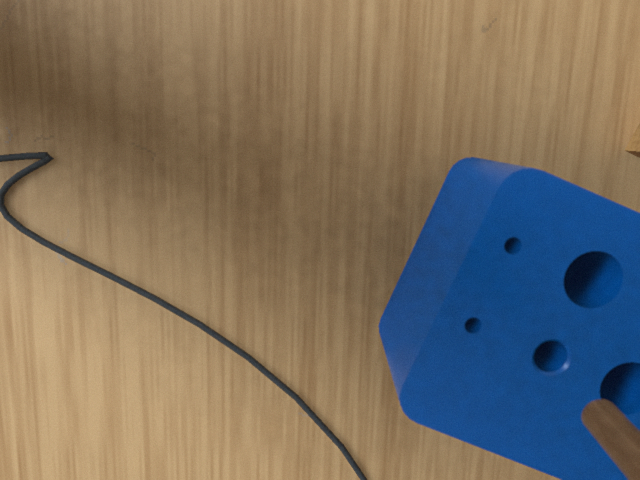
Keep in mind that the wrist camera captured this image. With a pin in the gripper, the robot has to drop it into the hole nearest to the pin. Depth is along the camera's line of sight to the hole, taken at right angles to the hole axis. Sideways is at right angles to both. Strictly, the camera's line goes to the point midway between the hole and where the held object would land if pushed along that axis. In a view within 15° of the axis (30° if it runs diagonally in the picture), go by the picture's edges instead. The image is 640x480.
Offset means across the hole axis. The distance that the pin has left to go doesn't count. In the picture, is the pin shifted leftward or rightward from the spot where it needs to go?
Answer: It's shifted leftward.
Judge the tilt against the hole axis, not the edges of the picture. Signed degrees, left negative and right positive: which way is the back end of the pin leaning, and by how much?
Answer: -2°
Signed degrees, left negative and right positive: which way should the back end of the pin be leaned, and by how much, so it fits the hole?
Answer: +2°
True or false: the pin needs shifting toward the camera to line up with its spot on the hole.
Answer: False
